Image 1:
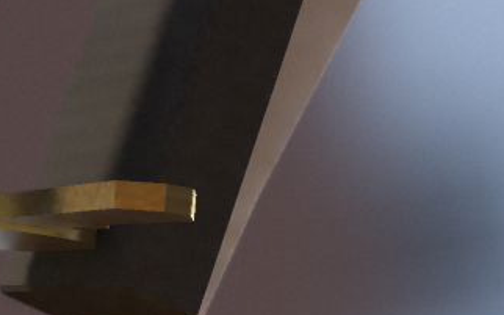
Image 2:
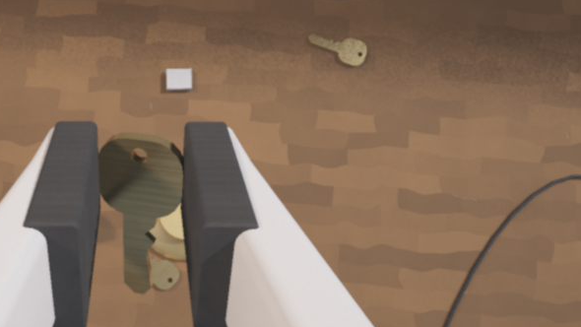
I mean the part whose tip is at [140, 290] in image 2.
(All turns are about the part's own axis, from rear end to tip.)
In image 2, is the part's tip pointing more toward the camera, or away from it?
Away
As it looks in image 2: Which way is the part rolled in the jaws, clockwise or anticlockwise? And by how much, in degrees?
15° clockwise
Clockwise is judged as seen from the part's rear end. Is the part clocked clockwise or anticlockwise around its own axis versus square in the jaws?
Clockwise
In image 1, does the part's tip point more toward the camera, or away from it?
Toward
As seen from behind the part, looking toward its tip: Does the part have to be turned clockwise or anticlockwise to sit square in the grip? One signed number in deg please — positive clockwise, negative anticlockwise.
-15
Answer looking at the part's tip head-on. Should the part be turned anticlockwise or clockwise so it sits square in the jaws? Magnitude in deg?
15° clockwise
